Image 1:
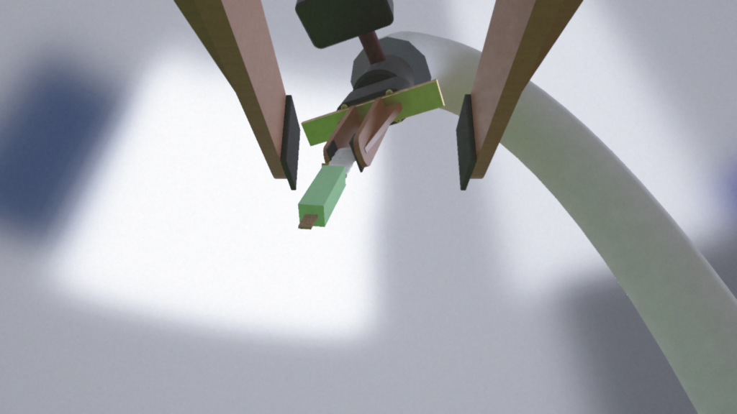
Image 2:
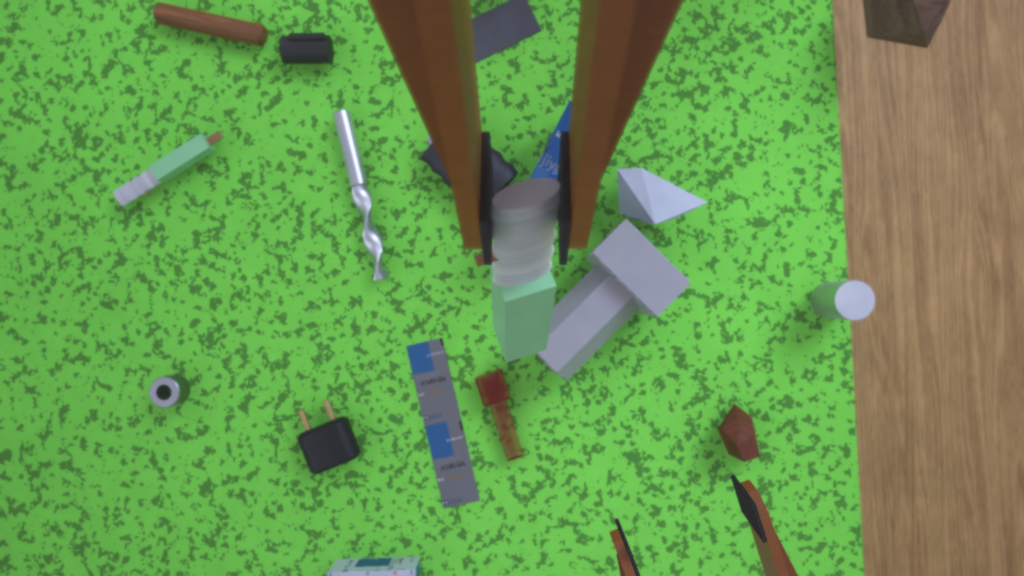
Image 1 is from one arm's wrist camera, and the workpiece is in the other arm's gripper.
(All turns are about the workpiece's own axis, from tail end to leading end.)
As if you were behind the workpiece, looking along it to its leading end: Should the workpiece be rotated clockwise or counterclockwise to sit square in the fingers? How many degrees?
19° clockwise
